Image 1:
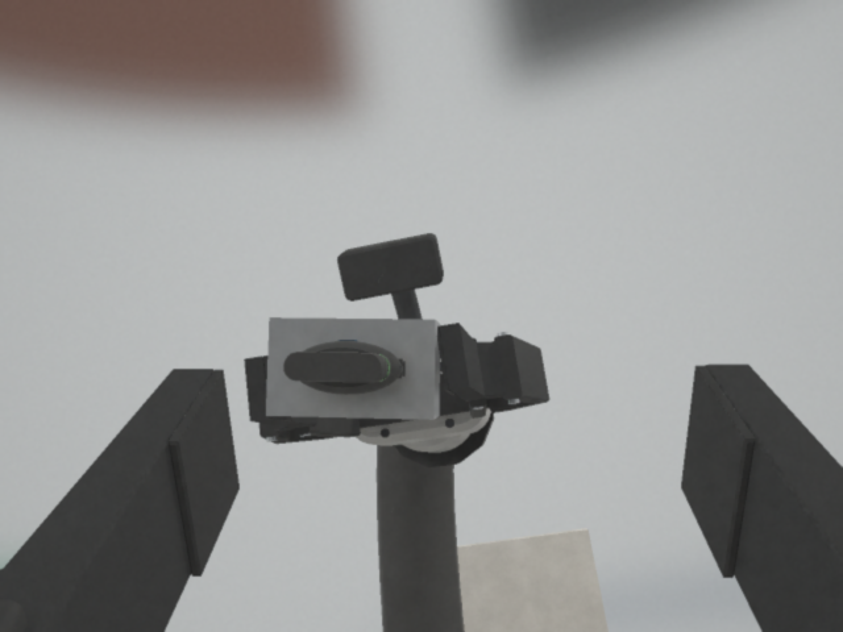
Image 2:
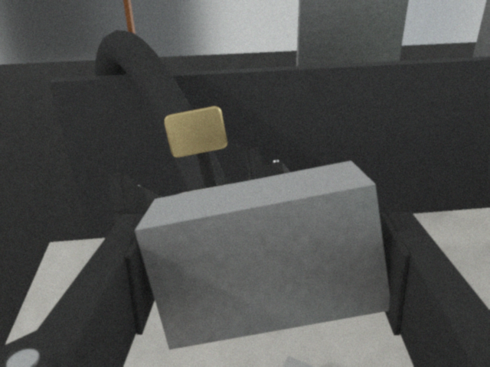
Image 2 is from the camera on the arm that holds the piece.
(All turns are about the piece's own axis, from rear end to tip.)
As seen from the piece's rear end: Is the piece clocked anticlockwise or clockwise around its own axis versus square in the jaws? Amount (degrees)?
10 deg anticlockwise
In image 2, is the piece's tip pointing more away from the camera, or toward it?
away
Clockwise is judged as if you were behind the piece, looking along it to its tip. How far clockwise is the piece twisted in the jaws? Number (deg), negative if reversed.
-10
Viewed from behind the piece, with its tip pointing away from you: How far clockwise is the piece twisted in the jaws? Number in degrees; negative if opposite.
-10
